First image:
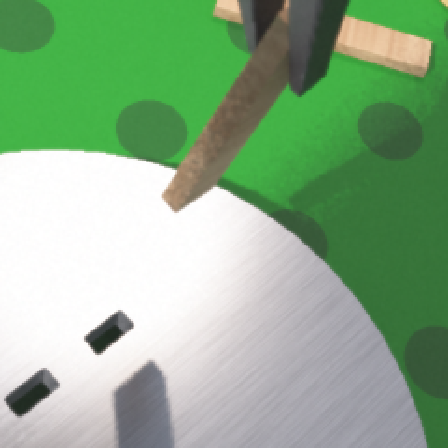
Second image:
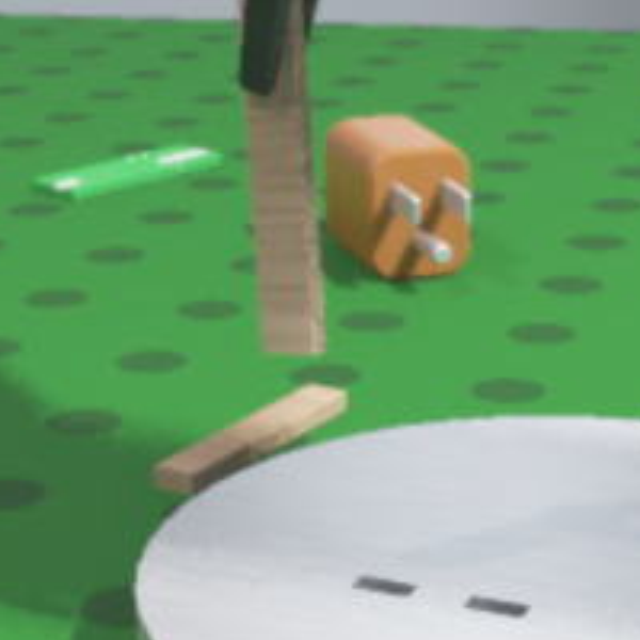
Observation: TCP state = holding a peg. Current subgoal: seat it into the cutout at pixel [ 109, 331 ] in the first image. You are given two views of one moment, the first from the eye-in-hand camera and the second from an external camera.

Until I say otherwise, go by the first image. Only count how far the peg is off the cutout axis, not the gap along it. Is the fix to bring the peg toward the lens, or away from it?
Toward the lens, 12.0 mm.
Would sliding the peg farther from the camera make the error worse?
Yes
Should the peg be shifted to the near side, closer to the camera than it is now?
Yes
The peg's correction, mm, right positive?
-5.5 mm
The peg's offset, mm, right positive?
5.5 mm
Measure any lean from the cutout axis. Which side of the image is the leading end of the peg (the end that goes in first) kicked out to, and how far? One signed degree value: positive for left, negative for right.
9°
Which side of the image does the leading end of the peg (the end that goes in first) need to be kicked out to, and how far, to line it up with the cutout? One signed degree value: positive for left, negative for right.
-9°
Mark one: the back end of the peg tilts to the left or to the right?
right
